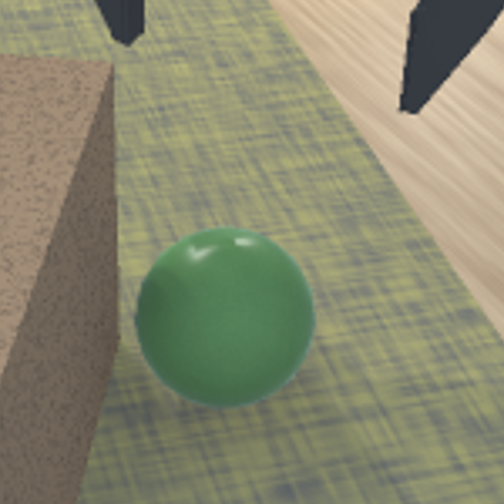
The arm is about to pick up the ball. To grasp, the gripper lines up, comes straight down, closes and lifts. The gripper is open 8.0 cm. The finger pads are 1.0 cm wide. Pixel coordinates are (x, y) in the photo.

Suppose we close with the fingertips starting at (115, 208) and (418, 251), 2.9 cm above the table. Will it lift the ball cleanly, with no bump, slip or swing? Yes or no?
No
